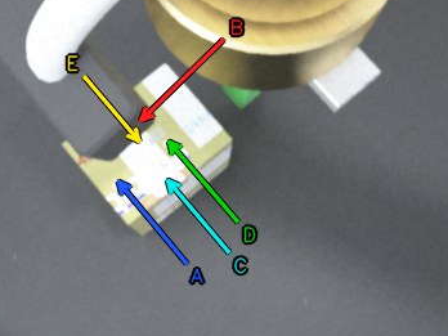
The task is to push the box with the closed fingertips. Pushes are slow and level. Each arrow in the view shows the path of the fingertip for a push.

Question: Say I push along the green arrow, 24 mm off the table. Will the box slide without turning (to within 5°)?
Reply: No.
